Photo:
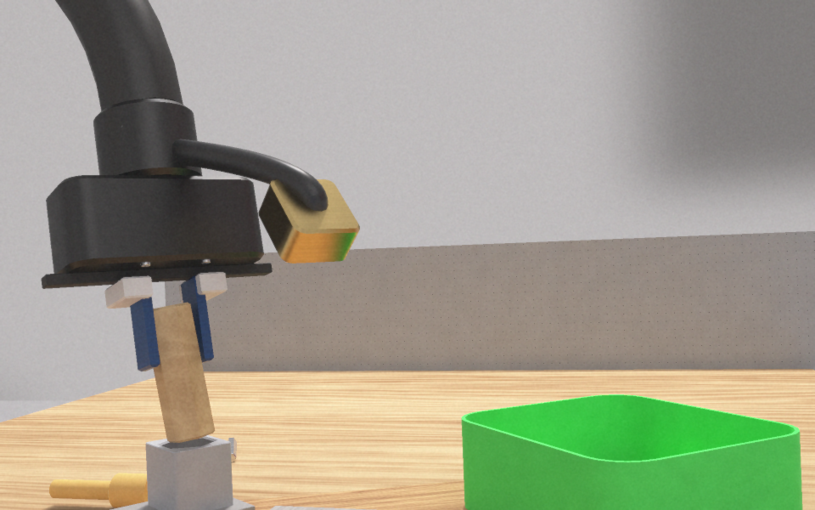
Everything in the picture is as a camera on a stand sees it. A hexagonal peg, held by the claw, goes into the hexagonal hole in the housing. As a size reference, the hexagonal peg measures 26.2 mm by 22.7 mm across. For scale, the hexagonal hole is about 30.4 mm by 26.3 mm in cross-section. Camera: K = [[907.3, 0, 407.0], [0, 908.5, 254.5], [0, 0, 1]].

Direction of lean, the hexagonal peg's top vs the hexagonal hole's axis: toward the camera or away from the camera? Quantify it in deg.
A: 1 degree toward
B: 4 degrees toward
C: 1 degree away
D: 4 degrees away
D

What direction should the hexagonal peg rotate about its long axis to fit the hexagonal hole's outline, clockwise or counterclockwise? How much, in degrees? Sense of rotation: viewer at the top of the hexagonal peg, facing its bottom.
Counterclockwise, 3 degrees

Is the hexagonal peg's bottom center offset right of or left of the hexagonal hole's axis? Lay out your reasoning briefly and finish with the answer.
Bottom at (191, 437), hexagonal hole at (187, 442)
Gap along the axis ≈ 3.5 mm
Pushed straight in, it lands at (191, 444)
Its miss has a component of 4.0 px right
Scale that way ≈ 1.87 px/mm
Offset = 4.0 / 1.87 = 2.1 mm
Final answer: Right

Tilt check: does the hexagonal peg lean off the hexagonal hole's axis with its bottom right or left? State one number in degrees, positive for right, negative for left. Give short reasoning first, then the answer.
Bottom at (191, 437)
50 mm back along its center line: (174, 347)
If it were straight, that would be at (187, 346)
The difference has a component of 13.8 px left
At about 1.88 px/mm, that's 13.8 / 1.88 = 7.3 mm
Its top leans asin(7.3 / 50) = 8° that way, so its bottom points right
Final answer: 8

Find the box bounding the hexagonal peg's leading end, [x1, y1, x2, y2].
[171, 432, 211, 442]

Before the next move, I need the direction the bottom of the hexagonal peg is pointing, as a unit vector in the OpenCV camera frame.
[0.20, 0.98, -0.02]

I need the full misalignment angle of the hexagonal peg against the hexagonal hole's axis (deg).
9 degrees
